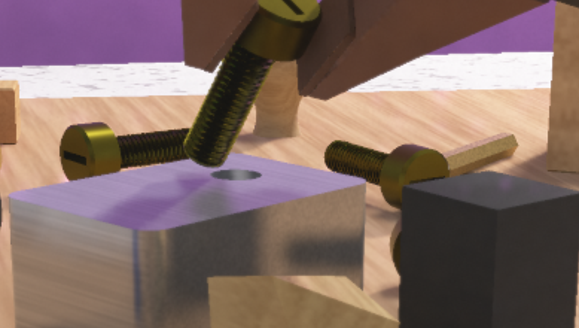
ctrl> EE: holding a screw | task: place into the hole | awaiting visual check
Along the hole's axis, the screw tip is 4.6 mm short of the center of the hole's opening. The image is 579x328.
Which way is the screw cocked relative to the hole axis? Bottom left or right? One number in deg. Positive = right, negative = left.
-21
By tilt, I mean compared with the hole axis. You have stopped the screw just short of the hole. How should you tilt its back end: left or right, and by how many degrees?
Left, 21°
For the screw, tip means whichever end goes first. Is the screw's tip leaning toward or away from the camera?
It's leaning away from the camera.
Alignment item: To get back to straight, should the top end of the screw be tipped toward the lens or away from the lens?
The top end should be tipped 26° away from the lens.
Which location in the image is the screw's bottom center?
(203, 153)
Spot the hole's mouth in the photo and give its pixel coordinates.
(235, 174)
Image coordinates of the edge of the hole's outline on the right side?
(261, 175)
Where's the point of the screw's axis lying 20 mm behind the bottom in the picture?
(237, 83)
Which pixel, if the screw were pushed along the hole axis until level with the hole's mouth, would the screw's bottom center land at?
(203, 174)
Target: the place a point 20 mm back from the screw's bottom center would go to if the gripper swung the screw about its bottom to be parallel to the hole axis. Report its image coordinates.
(202, 61)
